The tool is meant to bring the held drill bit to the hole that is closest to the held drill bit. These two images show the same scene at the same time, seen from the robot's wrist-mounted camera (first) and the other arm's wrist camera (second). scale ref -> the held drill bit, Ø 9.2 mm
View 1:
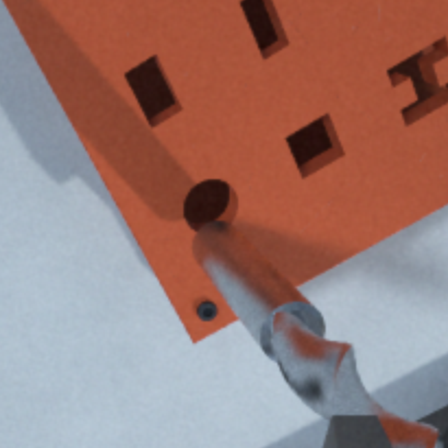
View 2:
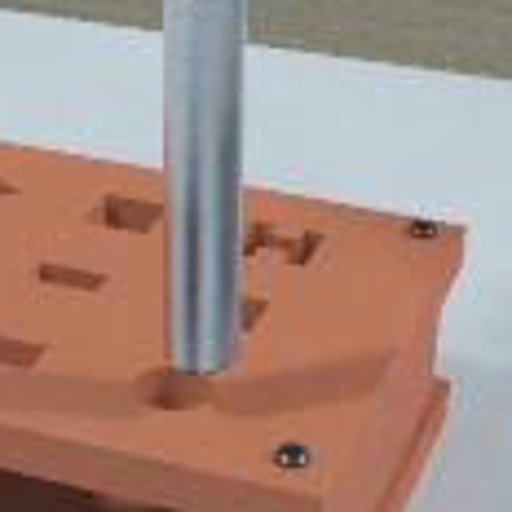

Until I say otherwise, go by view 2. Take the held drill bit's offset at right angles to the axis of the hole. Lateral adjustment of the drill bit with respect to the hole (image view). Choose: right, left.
Left
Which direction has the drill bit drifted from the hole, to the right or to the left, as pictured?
It has drifted to the right.
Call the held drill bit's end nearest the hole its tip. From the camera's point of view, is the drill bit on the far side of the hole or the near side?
The near side
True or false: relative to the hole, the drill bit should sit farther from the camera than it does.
True
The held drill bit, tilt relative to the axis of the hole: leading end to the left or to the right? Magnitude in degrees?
Right, 2°
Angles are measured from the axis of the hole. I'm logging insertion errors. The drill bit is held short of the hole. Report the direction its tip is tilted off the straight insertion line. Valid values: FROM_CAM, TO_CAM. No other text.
TO_CAM
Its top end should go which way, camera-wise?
Toward the camera.
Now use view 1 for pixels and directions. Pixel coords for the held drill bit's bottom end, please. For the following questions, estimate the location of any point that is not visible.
(215, 244)
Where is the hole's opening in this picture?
(210, 207)
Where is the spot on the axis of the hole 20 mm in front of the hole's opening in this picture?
(236, 240)
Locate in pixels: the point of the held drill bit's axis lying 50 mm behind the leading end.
(300, 343)
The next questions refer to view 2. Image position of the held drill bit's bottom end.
(201, 360)
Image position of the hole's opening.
(173, 387)
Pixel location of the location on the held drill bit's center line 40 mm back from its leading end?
(204, 42)
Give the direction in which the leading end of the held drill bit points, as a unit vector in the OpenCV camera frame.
[-0.01, 0.92, 0.39]
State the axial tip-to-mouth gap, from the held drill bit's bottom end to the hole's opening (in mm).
6.4 mm
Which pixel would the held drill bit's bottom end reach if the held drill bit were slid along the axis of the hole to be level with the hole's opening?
(199, 405)
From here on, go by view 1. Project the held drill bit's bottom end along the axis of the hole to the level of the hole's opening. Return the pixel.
(207, 233)
